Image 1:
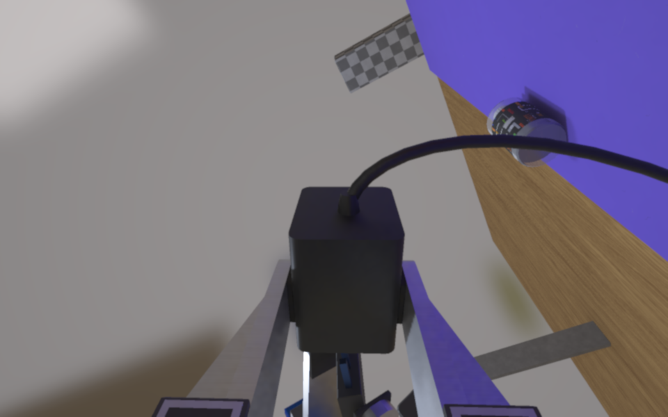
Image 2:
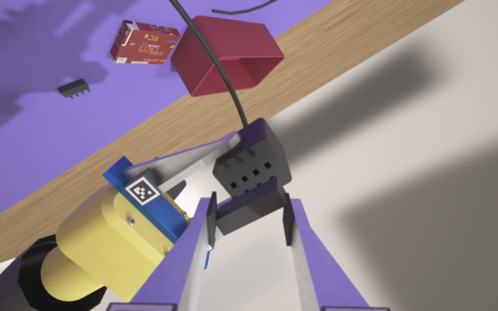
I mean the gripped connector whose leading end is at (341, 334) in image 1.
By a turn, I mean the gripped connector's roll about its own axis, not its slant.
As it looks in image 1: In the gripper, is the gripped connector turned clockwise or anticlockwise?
clockwise
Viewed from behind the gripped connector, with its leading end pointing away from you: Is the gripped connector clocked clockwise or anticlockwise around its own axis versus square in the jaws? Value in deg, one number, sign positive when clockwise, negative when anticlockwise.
-32
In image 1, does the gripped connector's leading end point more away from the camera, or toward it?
toward
